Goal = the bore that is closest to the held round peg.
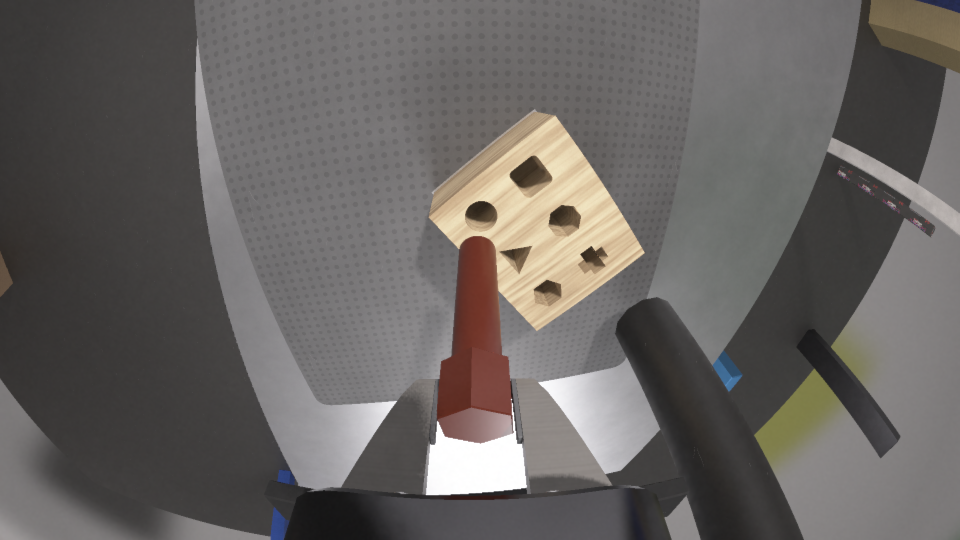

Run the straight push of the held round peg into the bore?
Not yet. Tilt the held round peg's back end 5° right and 10° to the near side, pivoting on its tip. Move the held round peg 5.6 mm right and 7.3 mm to the near side. Then slide it straight in.
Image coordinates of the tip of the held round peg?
x=477, y=251
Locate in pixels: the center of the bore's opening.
x=481, y=216
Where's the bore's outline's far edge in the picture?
x=483, y=231
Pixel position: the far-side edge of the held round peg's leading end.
x=480, y=265
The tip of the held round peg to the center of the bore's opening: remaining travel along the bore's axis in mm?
35.7 mm
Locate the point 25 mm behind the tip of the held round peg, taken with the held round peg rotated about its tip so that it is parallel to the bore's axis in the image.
x=480, y=272
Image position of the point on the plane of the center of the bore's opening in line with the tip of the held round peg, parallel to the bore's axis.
x=474, y=228
